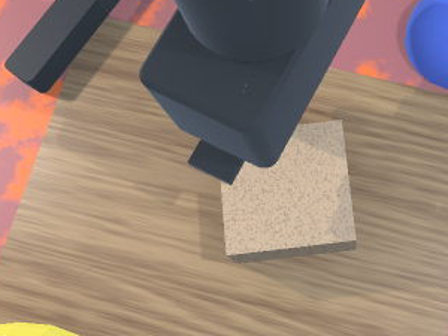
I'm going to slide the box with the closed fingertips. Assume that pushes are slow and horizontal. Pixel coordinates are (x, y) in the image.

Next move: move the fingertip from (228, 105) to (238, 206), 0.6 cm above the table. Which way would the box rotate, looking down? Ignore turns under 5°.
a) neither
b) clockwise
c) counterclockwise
c
